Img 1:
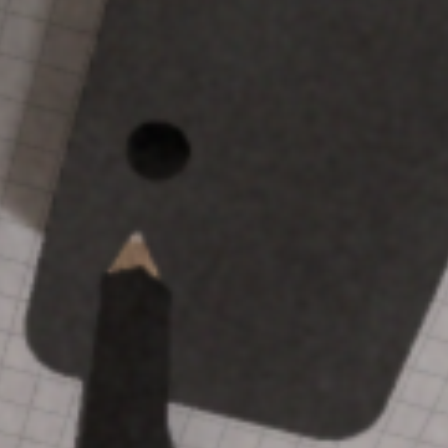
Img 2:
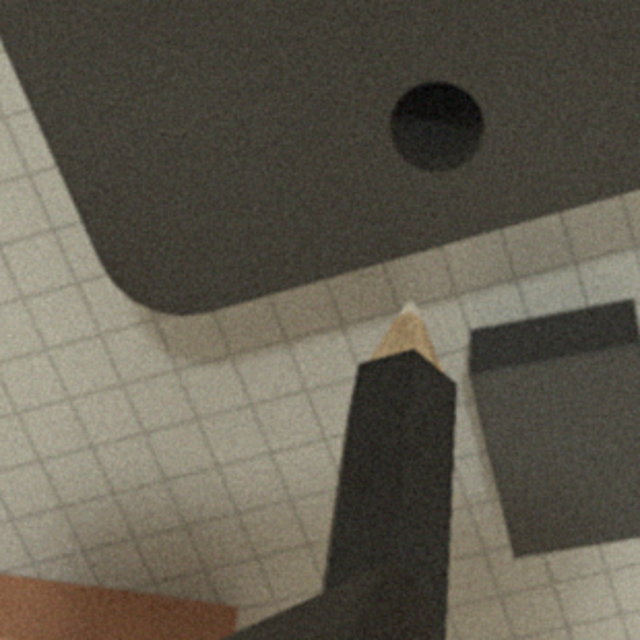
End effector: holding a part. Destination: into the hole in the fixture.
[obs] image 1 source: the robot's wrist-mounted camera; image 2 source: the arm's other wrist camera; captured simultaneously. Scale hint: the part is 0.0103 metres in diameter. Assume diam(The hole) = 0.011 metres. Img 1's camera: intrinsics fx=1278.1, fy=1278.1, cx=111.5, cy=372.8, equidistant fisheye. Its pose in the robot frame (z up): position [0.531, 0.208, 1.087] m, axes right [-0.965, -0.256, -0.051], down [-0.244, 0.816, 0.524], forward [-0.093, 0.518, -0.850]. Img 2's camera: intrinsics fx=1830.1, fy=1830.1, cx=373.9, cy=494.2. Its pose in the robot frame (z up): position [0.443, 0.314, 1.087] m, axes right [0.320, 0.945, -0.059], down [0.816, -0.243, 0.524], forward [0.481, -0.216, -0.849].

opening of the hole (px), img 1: [157, 151]
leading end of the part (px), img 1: [136, 236]
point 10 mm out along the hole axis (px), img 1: [156, 173]
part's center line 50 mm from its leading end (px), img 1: [120, 439]
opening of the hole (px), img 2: [436, 127]
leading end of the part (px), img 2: [411, 306]
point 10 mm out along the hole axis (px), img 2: [434, 159]
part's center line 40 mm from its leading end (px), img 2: [389, 527]
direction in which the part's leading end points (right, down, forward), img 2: [0.06, -0.52, 0.85]
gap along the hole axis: 39.9 mm
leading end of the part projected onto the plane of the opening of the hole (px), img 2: [425, 156]
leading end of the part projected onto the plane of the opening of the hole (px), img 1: [144, 134]
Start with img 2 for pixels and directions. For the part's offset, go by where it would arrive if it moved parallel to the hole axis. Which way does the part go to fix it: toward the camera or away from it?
Toward the camera, 3.6 mm.
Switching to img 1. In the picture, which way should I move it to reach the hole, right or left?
right
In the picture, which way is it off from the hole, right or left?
left
